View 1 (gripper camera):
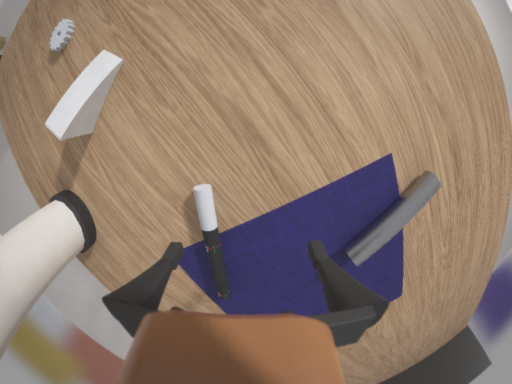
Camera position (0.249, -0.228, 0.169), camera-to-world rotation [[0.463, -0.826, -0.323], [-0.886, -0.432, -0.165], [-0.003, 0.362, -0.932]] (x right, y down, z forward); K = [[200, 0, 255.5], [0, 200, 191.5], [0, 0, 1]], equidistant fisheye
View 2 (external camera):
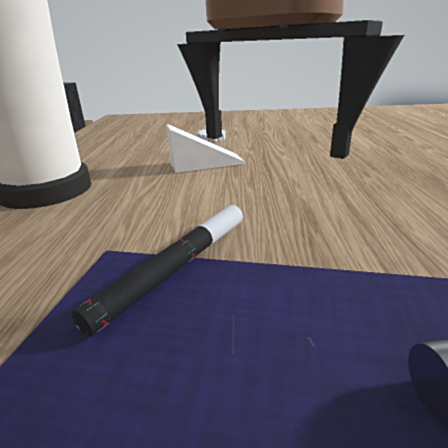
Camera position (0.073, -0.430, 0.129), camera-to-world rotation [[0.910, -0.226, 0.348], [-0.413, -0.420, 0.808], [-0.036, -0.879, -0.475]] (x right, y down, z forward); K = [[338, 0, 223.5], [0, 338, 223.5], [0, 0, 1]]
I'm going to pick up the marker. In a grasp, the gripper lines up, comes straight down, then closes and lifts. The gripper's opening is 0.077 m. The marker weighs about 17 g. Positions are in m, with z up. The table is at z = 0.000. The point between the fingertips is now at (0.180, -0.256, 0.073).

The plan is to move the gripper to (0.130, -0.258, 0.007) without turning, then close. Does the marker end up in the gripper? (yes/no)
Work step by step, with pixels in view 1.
Open fingertips: (191, 243) and (266, 243)
Their height above the table: 0.007 m
Way in: clear.
The fingers overlap it by 0.010 m from their tips.
Width at the pads: 0.015 m
Once gripped, the pads press on it head-on.
Weight: about 17 g
Center of mass: (214, 250), 0.008 m horizontally from the middle of where it's gripped
The pads can hold that.
Answer: yes

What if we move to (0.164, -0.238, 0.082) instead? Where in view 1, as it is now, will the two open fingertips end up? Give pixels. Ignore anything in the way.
(148, 259) and (269, 264)

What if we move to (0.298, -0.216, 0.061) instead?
(207, 36) and (345, 40)

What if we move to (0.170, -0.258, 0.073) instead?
(183, 258) and (302, 258)

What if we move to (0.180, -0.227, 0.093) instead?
(127, 245) and (268, 251)

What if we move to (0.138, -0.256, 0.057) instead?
(175, 270) and (272, 273)

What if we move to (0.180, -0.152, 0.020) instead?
(107, 160) and (179, 152)

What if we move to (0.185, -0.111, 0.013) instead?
(87, 139) and (144, 127)

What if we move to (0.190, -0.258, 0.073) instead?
(191, 237) and (320, 235)
